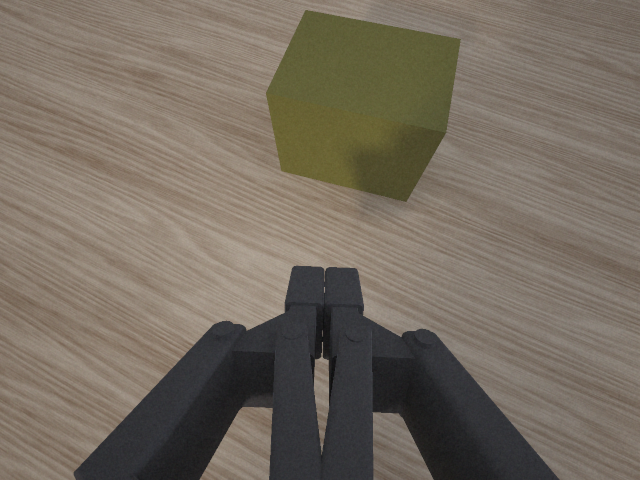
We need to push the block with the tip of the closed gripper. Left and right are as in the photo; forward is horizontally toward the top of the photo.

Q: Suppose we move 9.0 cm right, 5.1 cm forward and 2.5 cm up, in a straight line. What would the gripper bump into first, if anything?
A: Nothing

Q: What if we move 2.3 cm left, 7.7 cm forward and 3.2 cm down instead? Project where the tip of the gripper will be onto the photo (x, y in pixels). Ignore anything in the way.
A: [279, 160]
